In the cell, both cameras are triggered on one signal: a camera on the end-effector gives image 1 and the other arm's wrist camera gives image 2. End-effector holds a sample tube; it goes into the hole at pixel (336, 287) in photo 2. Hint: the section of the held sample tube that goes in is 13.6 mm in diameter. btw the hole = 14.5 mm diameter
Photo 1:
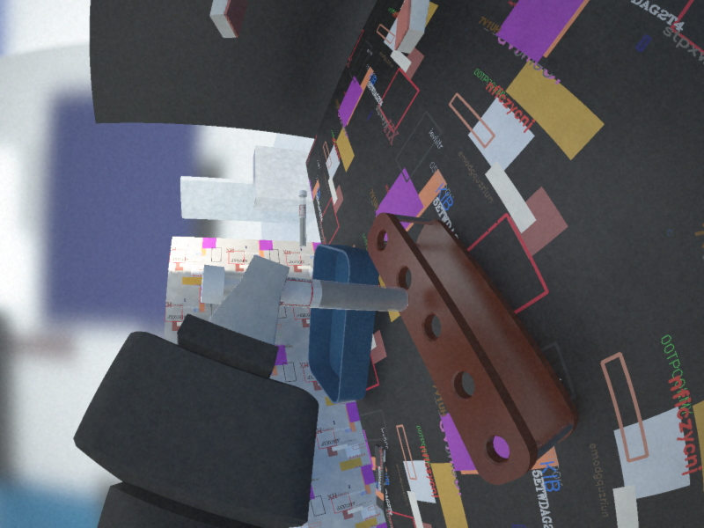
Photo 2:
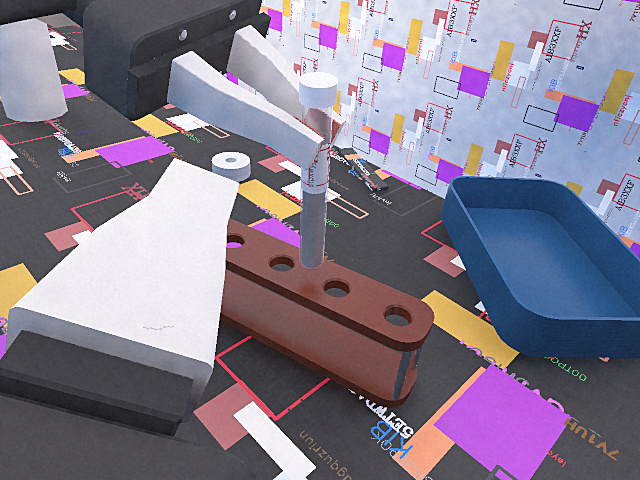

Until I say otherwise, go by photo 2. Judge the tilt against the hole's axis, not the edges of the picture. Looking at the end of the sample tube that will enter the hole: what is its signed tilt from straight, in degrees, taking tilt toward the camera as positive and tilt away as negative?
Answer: -6.0°
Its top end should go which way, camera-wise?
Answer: Away from the camera.
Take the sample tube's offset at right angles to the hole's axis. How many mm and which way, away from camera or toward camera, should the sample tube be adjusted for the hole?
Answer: 7.2 mm toward the camera.
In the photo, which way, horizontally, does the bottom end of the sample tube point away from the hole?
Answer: Right
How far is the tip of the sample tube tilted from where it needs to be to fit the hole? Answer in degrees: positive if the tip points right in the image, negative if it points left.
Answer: +1.7°
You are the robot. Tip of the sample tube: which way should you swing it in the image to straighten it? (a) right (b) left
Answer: b
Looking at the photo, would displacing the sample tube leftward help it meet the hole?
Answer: No
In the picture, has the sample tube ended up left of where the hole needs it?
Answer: Yes
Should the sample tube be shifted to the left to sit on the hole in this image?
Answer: No
